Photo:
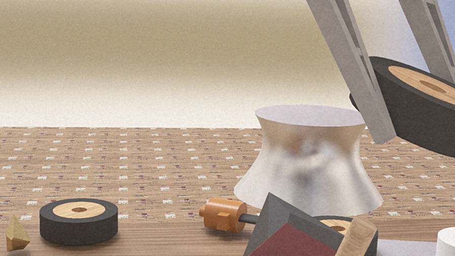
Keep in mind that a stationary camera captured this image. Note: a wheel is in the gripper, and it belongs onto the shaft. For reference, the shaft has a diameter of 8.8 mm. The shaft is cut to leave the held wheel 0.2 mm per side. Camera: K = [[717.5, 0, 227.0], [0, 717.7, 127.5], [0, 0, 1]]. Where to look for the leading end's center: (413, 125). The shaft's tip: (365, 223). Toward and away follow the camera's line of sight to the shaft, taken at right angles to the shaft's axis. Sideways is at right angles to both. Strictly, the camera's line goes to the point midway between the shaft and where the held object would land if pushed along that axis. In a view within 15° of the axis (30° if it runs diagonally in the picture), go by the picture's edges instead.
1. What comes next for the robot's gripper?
It's lined up and straight, so push it straight on.

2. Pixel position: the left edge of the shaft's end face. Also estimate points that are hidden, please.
(353, 217)

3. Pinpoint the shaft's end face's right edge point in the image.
(376, 229)

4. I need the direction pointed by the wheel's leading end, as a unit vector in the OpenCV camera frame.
[-0.35, 0.88, 0.33]

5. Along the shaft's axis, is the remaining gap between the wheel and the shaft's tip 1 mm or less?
No

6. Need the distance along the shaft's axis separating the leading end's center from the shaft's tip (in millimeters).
38.4 mm

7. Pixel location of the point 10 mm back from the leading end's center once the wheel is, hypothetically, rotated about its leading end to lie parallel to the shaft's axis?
(427, 98)

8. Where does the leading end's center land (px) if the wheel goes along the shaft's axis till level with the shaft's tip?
(365, 223)
